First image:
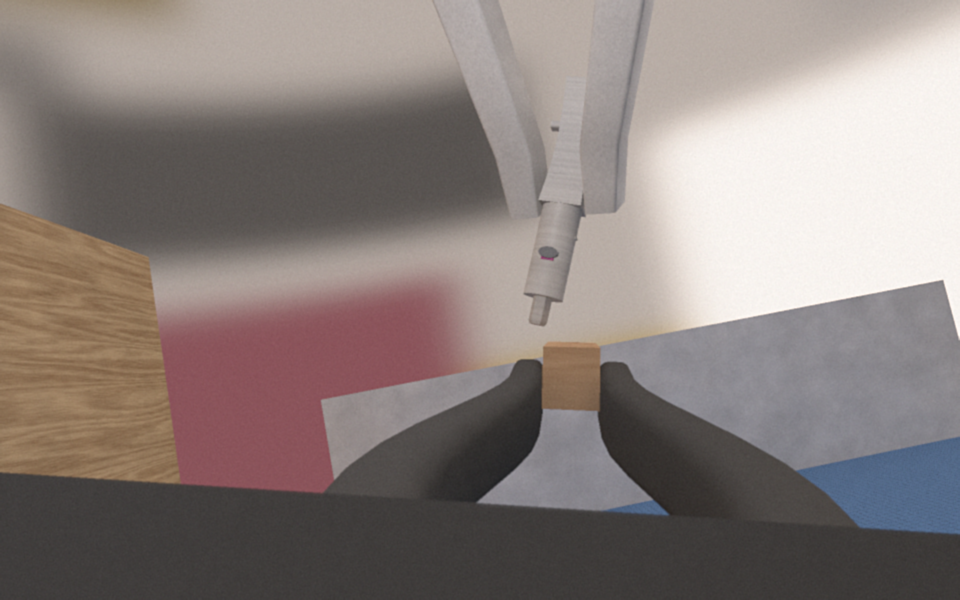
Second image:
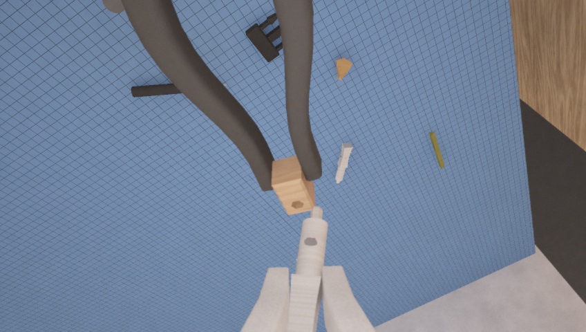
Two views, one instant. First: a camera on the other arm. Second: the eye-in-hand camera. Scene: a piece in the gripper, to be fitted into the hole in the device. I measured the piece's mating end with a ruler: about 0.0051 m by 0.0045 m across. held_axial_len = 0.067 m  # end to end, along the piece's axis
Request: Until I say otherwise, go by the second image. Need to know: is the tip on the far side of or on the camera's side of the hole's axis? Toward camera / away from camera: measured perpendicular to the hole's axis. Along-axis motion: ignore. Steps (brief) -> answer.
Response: The second image: tip at [317, 208], hole at [297, 204]
The first image: tip at [537, 324], hole at [570, 342]
Let g be the gap along the axis, d the offset away from the second image's camera, and s the offset to the right in the second image
s ≈ 8.7 mm
In the second image it looks 1.8 mm out along the axis: 0.77 g + 0.63 d - 0.02 s = 1.8
In the first image it looks 4.4 mm out along the axis: 1.0 g = 4.4
Solving: g = 4.4 mm, d = -2.2 mm
So: Camera's side
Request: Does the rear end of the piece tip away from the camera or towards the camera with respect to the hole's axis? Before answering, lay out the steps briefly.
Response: If it were straight, the piece would be seen about 51° from end-on
It's seen about 59° from end-on
Its rear end leans 59 - 51 = 8° away from the camera, so its tip points towards the camera
So: Away
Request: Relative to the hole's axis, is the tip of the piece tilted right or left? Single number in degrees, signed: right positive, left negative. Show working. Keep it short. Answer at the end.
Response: Tip at [317, 208]
50 mm back along its center line: [301, 328]
If it were straight, that would be at [324, 323]
The difference has a component of 22.8 px left
At about 2.86 px/mm, that's 22.8 / 2.86 = 8.0 mm
Its rear end leans asin(8.0 / 50) = 9° that way, so its tip points right
So: 9
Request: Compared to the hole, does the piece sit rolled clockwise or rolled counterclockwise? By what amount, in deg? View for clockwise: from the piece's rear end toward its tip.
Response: Unclear from this view: somewhere between 21° clockwise and 12° counterclockwise. I'd look again from closer, or from another side.
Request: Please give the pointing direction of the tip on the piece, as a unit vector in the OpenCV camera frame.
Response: [0.15, -0.79, 0.60]
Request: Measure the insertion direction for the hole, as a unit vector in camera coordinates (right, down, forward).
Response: [0.00, -0.71, 0.71]
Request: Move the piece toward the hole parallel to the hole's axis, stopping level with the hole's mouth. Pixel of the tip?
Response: [316, 201]
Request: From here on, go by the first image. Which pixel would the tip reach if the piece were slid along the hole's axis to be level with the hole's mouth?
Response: [536, 341]
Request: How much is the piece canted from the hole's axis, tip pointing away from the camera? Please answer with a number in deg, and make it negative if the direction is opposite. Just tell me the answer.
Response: -4
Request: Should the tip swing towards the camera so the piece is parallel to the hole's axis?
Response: No
